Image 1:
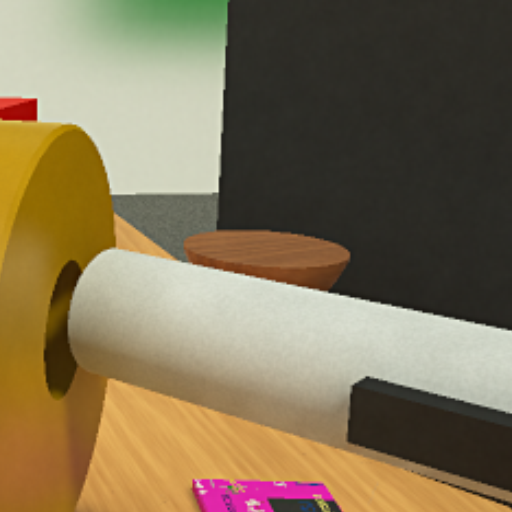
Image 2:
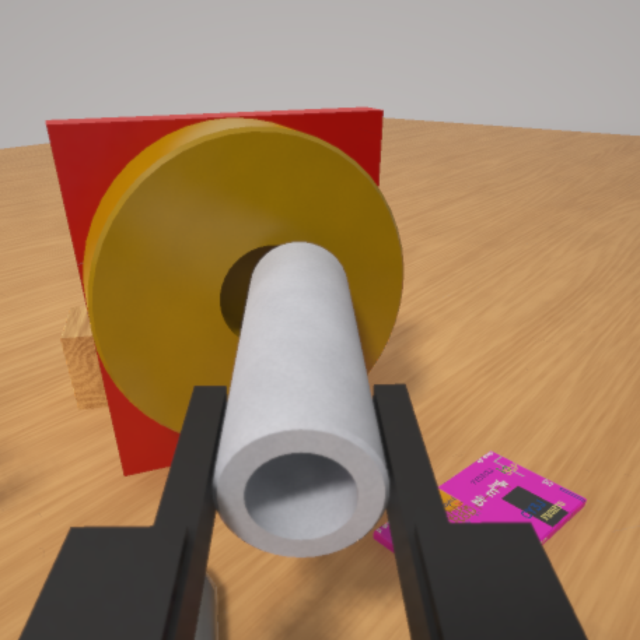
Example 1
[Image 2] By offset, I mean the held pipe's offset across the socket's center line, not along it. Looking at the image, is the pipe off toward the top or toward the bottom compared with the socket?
It's off toward the top of the image.
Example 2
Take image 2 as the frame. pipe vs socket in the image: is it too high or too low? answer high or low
high
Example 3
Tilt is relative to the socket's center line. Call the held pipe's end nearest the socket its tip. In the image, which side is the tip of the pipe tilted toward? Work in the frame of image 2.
Right
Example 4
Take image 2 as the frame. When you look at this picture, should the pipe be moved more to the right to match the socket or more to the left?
left
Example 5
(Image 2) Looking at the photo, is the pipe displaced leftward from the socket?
No
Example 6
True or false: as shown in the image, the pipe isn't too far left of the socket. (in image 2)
True
